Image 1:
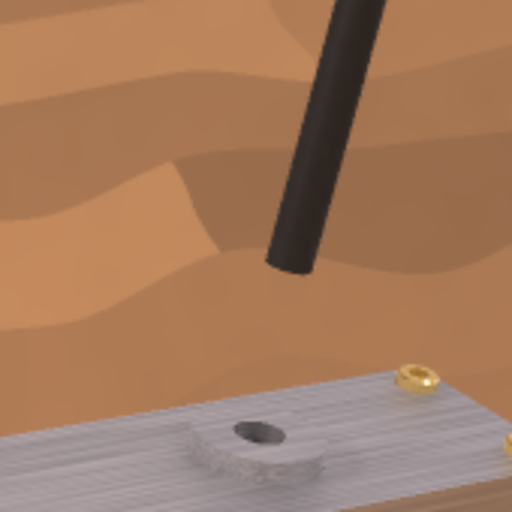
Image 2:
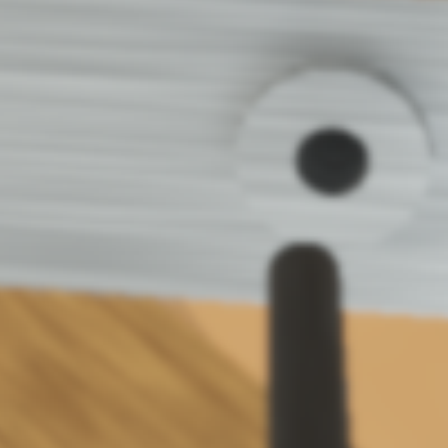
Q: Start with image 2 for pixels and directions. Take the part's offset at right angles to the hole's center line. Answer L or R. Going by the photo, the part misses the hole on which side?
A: L
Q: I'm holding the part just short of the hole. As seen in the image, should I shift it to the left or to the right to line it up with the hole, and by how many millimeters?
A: To the right, 0.9 mm
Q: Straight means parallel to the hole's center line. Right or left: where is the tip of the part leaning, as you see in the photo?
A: left
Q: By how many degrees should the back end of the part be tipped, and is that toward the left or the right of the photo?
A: 5°, toward the left.
